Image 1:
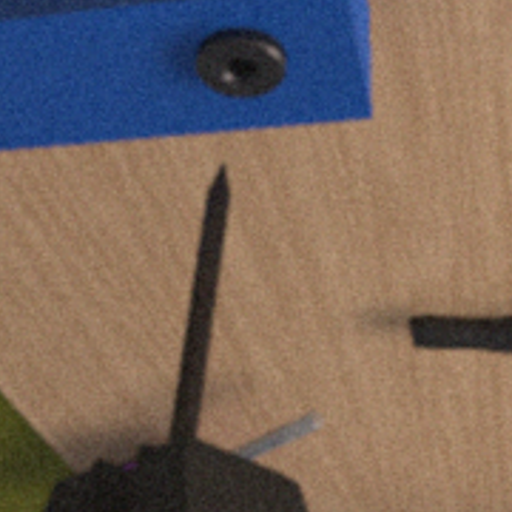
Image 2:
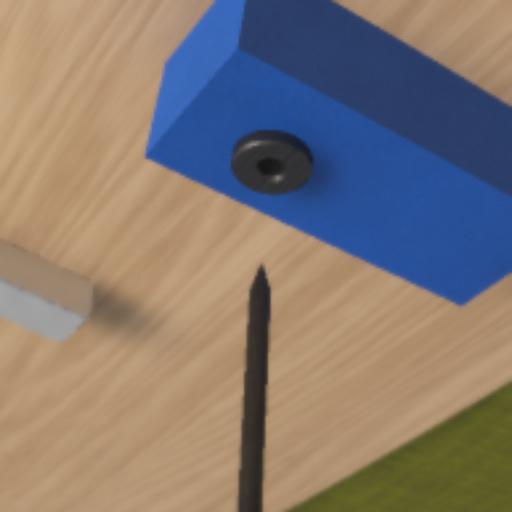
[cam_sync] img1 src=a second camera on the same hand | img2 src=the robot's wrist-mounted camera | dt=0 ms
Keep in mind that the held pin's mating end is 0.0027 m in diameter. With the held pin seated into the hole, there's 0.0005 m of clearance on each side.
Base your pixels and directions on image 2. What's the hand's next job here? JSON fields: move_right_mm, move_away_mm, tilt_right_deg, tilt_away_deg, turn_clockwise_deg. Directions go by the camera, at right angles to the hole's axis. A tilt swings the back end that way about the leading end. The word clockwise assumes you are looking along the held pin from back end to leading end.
{"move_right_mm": -0.1, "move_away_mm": -1.6, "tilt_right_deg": -3, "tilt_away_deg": -2, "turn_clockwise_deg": 0}
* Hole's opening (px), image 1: x=240, y=71
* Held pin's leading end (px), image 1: x=223, y=163
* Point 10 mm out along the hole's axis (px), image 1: x=235, y=137
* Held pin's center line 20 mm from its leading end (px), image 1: x=200, y=320
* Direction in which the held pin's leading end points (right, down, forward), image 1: [0.11, -0.77, 0.63]
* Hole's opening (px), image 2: x=270, y=170
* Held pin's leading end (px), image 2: x=261, y=264
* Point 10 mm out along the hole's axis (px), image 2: x=264, y=228
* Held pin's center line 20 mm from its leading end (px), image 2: x=254, y=405
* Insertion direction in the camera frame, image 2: [0.06, -0.77, 0.64]
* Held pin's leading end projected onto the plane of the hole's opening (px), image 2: x=270, y=177
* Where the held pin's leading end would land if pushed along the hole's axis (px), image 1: x=231, y=65
